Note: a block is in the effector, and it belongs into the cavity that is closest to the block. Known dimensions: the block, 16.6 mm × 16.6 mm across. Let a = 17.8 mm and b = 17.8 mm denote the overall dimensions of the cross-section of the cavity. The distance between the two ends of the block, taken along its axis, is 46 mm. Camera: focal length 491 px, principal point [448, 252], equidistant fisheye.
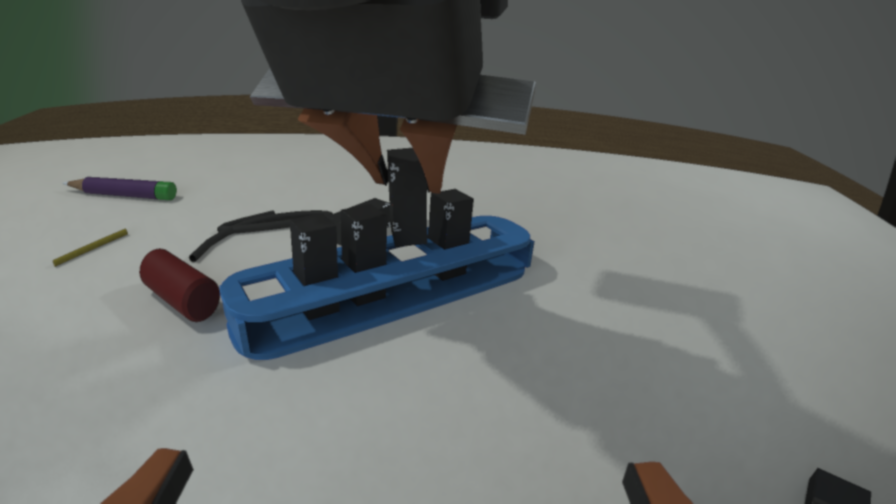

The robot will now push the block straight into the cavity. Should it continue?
Not yet. Tilt the block's rear end 4° right and 7° away from the camera, pivoting on its leading end. Turn it 23° counterclockwise, as seen from its rear end. Then push it straight in.
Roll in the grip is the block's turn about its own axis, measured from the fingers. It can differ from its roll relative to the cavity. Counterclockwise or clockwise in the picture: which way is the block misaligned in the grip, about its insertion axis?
counterclockwise
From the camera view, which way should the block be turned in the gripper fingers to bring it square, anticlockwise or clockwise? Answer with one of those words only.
clockwise
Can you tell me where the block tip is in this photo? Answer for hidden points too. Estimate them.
[408, 237]
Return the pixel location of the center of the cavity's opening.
[408, 248]
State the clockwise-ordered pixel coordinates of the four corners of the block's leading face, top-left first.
[390, 230], [421, 227], [427, 244], [394, 247]
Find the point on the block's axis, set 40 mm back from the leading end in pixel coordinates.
[406, 166]
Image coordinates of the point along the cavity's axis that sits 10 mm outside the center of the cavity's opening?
[408, 231]
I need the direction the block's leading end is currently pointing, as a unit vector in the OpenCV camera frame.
[-0.01, 0.83, 0.56]
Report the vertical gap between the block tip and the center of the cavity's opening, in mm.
6.6 mm
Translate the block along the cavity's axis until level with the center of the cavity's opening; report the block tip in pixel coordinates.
[408, 248]
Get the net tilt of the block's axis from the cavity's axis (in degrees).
8°
